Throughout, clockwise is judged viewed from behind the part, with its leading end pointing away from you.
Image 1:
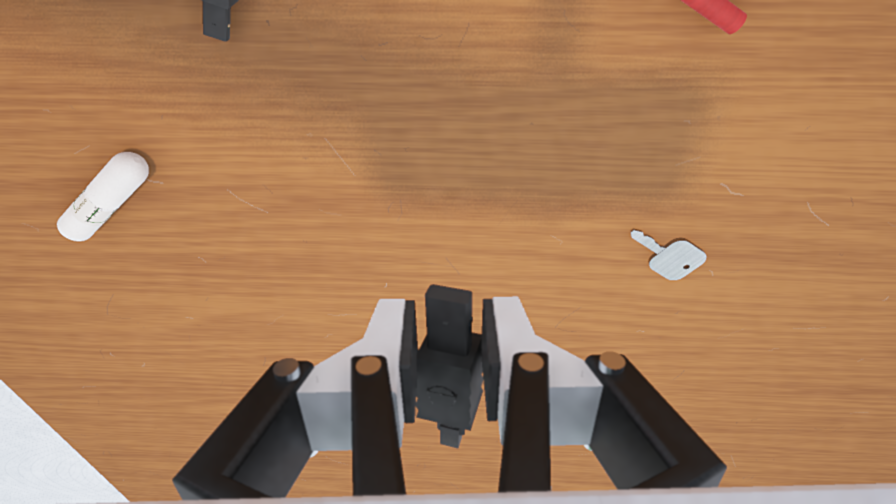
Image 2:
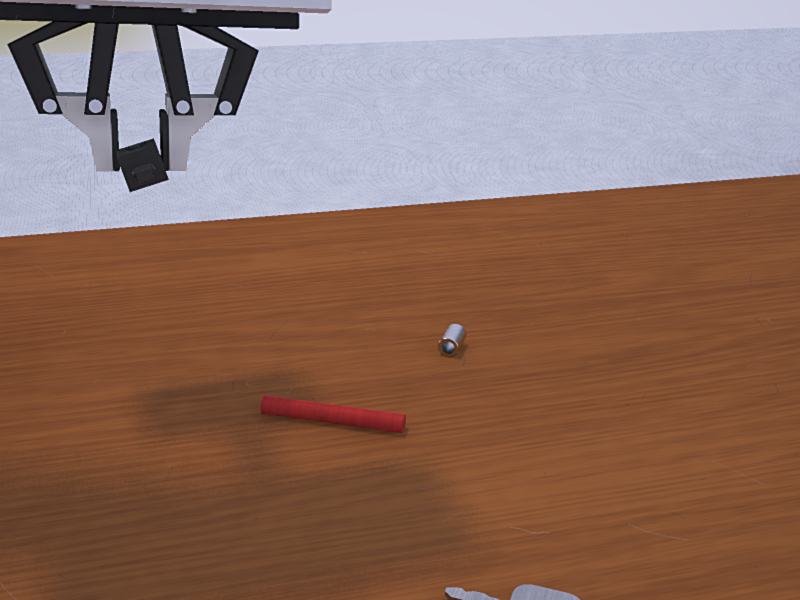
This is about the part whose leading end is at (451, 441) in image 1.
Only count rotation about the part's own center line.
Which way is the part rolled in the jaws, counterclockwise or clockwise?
Clockwise
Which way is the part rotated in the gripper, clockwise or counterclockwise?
Clockwise
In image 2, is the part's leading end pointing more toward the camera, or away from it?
Toward
